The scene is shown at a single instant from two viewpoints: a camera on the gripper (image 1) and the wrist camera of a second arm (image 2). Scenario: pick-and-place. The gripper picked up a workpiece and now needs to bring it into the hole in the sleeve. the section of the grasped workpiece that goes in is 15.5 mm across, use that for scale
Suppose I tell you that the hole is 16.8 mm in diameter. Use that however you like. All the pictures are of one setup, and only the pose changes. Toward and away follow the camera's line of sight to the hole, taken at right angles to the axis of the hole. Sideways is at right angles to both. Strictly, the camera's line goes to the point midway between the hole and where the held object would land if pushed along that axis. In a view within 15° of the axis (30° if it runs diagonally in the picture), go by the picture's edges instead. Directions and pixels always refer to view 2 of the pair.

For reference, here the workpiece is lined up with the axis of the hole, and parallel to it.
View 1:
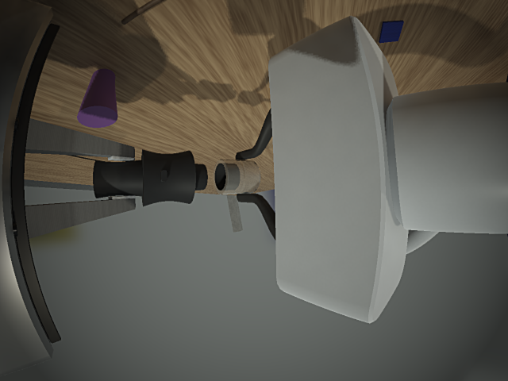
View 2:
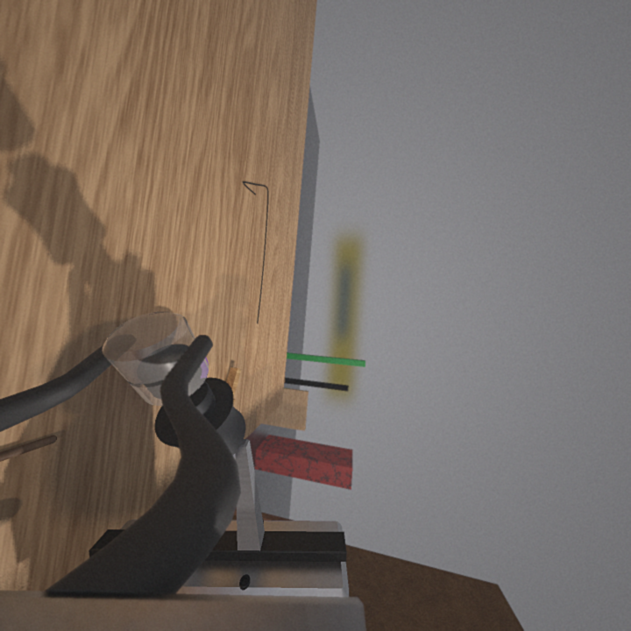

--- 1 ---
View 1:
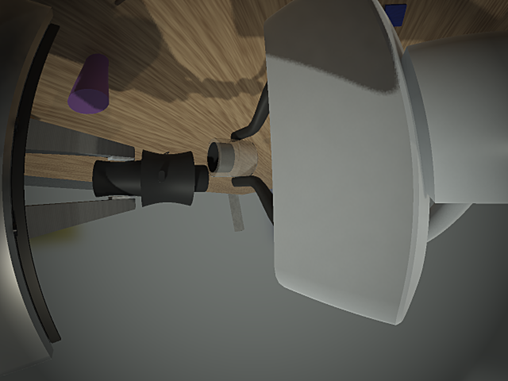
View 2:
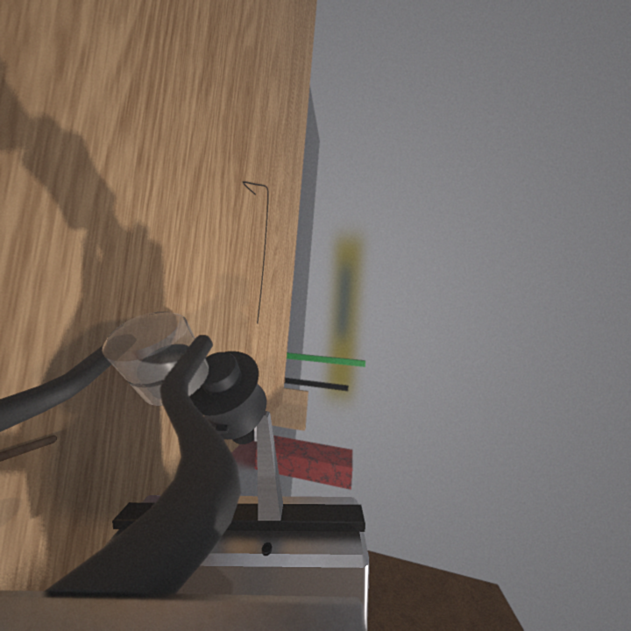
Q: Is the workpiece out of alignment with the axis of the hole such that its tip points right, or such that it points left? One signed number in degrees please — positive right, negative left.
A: -2
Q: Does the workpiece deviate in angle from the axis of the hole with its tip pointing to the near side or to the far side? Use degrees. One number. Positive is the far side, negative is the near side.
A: -5
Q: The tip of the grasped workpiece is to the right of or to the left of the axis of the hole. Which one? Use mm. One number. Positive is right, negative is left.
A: +13
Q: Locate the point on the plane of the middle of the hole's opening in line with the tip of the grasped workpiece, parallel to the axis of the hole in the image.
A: x=214, y=363

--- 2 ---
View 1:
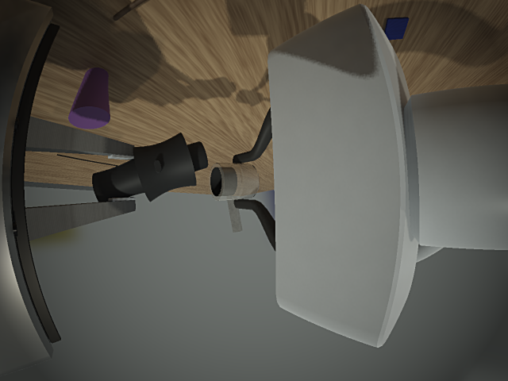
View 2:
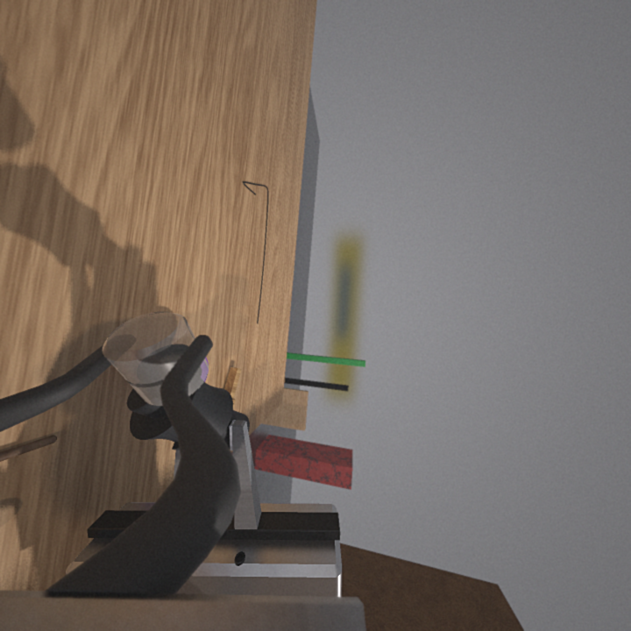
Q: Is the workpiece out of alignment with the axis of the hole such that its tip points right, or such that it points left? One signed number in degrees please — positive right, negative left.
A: -19
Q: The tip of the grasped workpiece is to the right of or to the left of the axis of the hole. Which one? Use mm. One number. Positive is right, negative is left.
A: -10
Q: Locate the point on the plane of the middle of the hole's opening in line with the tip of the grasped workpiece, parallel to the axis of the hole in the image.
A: x=135, y=378

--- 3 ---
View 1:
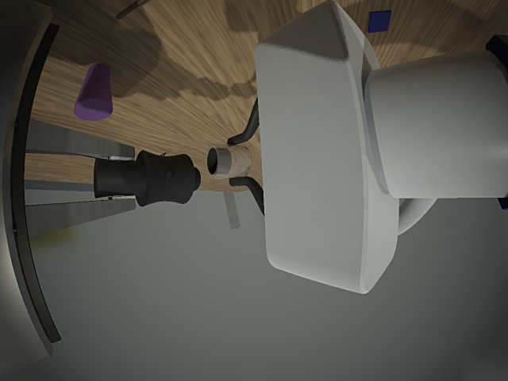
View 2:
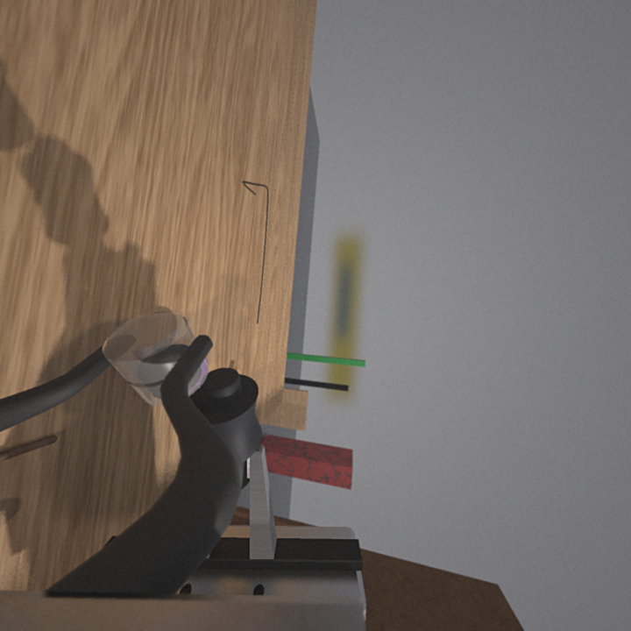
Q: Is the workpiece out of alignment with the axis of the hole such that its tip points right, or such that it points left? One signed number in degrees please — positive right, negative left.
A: +12
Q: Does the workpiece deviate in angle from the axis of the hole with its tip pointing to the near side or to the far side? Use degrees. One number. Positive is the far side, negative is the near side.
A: +10
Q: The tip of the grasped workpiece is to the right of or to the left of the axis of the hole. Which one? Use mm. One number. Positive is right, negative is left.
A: +13
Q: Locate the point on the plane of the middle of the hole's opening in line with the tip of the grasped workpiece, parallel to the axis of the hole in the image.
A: x=213, y=362

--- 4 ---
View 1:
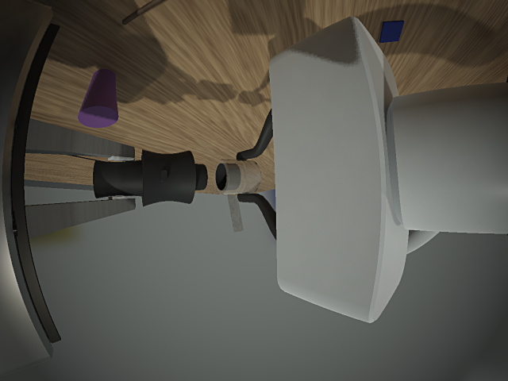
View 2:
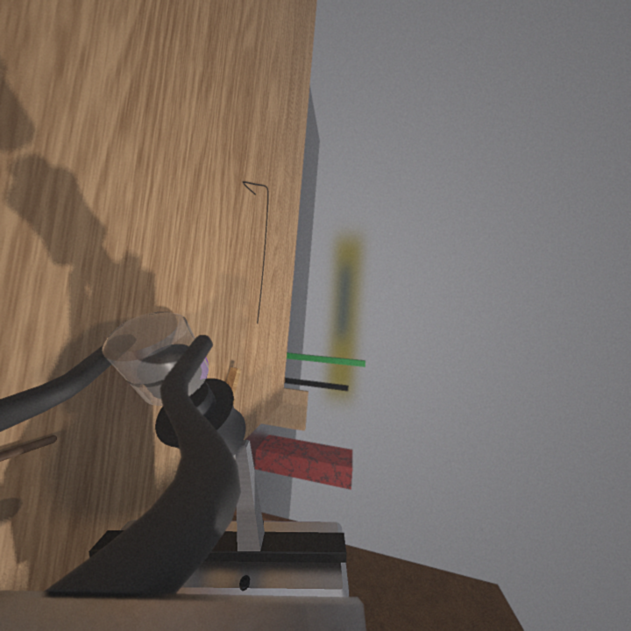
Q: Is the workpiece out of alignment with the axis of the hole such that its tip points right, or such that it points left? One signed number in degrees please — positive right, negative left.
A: 0
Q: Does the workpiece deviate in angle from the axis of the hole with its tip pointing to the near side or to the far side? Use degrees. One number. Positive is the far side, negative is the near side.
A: 0
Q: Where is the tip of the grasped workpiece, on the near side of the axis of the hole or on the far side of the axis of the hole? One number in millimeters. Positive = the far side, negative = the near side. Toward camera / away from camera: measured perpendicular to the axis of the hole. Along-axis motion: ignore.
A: 0
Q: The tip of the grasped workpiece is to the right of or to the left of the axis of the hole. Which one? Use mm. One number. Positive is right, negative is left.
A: 0
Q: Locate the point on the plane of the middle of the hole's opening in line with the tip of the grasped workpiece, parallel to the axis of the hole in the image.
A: x=177, y=378
